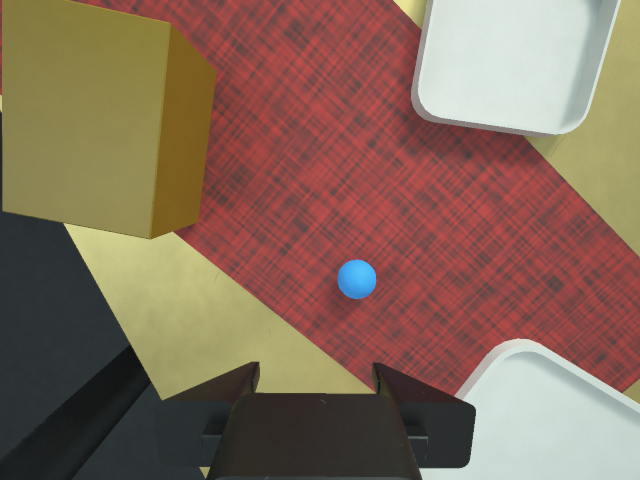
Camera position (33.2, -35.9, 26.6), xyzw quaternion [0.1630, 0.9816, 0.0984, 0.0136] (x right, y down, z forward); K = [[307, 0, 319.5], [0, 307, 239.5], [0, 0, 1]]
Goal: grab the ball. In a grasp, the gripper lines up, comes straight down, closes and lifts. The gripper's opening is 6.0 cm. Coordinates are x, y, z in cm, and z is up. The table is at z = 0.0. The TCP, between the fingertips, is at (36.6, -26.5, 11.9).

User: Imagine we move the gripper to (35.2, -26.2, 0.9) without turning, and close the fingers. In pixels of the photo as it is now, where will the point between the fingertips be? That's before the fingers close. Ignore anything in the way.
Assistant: (332, 291)

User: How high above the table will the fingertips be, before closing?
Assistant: 0.9 cm

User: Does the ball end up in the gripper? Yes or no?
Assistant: No

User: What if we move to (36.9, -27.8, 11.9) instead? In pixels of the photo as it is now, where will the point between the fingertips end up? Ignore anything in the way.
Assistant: (301, 350)

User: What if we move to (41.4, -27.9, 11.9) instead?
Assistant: (221, 373)
